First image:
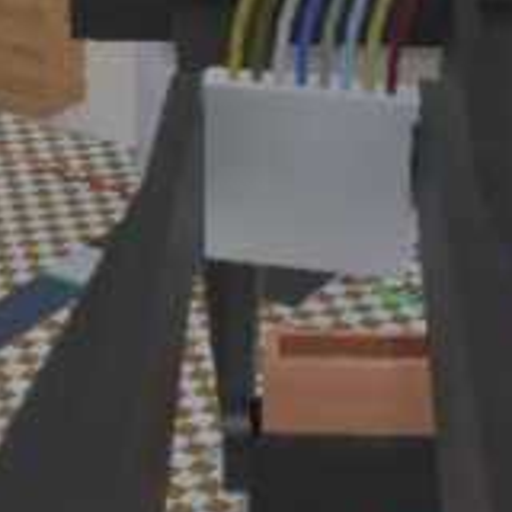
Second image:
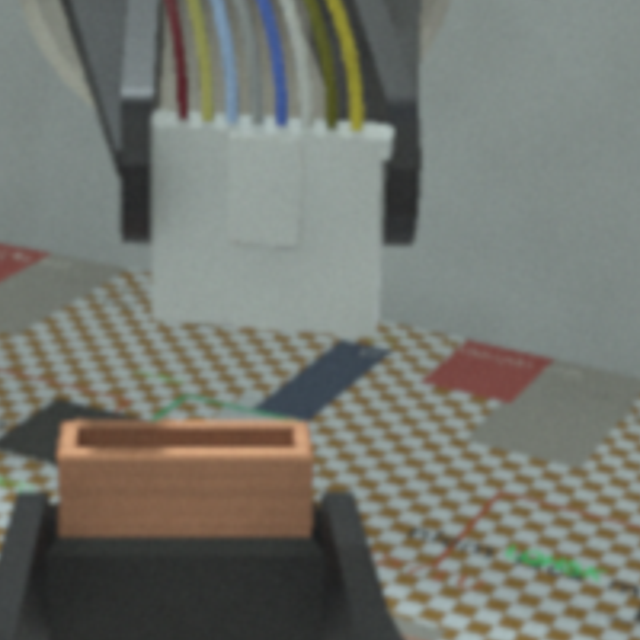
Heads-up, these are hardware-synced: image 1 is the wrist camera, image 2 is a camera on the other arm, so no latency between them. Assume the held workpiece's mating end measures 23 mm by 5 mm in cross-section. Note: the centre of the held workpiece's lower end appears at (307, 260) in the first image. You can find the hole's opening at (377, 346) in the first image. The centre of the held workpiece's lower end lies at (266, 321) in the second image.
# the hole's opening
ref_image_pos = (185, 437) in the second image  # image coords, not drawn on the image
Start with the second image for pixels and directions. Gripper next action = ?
Roll the held workpiece 11 degrees counterclockwise, as seen from its upper end. Shift the held workpiece 8.3 mm left and 2.3 mm towards the camera. Then push it straight in.
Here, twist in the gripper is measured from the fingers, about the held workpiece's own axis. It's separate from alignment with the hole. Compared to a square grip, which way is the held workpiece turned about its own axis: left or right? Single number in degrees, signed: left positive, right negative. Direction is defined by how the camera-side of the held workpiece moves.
11
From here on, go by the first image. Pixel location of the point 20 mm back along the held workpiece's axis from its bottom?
(311, 97)
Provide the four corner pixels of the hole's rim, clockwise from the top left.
(279, 333), (473, 337), (477, 359), (278, 355)
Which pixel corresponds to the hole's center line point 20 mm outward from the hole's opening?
(383, 193)
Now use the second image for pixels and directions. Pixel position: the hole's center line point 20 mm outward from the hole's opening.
(185, 259)
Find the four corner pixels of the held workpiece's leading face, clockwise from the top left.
(162, 304), (378, 321), (373, 339), (152, 322)
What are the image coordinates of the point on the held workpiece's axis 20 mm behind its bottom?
(269, 137)
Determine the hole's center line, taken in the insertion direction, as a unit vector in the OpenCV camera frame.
[0.00, 0.87, 0.50]
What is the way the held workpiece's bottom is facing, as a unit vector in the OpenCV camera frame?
[0.00, 0.87, 0.50]
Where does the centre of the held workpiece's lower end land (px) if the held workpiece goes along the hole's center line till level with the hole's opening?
(263, 428)
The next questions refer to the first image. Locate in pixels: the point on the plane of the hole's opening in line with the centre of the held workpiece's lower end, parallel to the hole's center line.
(305, 354)
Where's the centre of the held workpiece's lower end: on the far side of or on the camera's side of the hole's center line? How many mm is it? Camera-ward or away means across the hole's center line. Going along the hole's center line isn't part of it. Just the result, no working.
Camera's side, 2.3 mm
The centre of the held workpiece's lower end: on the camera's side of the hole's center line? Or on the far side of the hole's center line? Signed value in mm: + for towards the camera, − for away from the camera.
2.3
